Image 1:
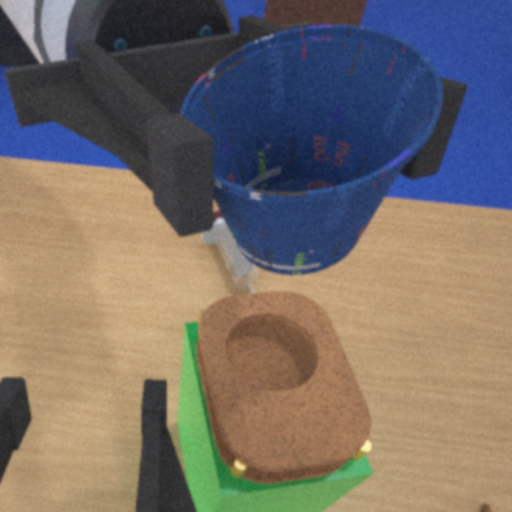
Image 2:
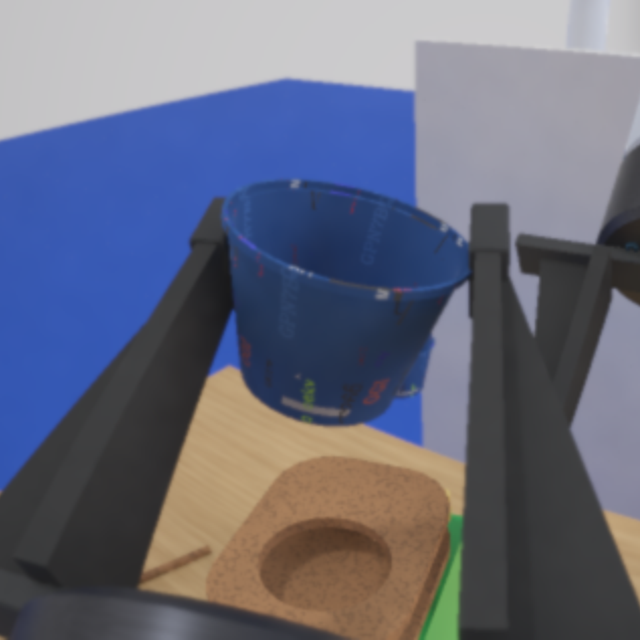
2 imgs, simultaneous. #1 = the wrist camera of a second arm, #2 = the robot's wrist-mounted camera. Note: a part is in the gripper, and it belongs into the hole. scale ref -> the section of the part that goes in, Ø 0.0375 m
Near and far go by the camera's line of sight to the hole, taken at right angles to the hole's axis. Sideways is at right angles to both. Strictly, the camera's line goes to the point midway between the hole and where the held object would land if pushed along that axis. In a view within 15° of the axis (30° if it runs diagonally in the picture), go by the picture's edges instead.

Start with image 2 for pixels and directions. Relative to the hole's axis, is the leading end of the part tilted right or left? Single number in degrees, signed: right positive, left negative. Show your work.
Leading end at (317, 378)
30 mm back along its center line: (341, 268)
If it were straight, that would be at (307, 263)
The difference has a component of 33.3 px right
At about 4.46 px/mm, that's 33.3 / 4.46 = 7.5 mm
Its top leans asin(7.5 / 30) = 14° that way, so its leading end points left
Final answer: -14

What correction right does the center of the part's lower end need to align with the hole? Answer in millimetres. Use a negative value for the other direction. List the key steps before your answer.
Leading end at (317, 378), hole at (324, 561)
Gap along the axis ≈ 68.5 mm
Pushed straight in, it lands at (343, 572)
Its miss has a component of 16.8 px right
Scale that way ≈ 3.42 px/mm
Offset = 16.8 / 3.42 = 4.9 mm
Final answer: -4.9

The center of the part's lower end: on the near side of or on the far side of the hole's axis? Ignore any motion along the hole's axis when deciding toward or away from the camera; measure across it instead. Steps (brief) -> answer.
Image 2: leading end at (317, 378), hole at (324, 561)
Image 1: leading end at (295, 224), hole at (271, 350)
Let g be the gap along the axis, d the offset away from image 2's camera, and s the offset to the right in image 2
s ≈ 4.9 mm
In image 2 it looks 43.7 mm out along the axis: 0.69 g + 0.72 d - 0.01 s = 43.7
In image 1 it looks 38.1 mm out along the axis: 0.58 g - 0.39 d - 0.72 s = 38.1
Solving: g = 68.5 mm, d = -4.9 mm
Final answer: near side
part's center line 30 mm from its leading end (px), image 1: (299, 139)
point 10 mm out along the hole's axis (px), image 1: (276, 336)
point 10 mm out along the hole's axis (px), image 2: (320, 538)
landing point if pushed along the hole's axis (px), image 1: (255, 347)

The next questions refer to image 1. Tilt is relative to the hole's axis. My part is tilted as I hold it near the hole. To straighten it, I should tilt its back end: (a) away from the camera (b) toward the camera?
a

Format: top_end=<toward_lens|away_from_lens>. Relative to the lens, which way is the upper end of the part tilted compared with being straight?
top_end=toward_lens
